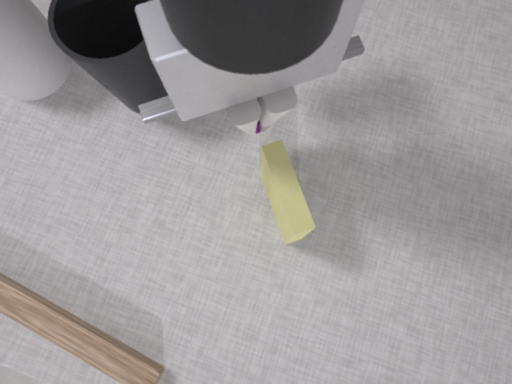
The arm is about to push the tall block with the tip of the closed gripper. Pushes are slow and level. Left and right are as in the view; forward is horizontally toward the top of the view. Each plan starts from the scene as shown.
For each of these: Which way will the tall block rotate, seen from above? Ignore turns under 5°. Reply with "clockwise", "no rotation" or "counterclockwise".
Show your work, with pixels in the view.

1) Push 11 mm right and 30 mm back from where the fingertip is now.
Center of mass: (283, 197)
Path: (254, 122) to (269, 163)
Looking along the push, its line passes 3 mm right of the center of mass.
That leaves almost no lever to turn it.
Answer: no rotation

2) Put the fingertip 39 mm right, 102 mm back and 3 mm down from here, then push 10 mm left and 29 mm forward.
Center of mass: (283, 197)
Path: (313, 270) to (297, 226)
The line of the push goes through the center of mass.
That leaves almost no lever to turn it.
Answer: no rotation
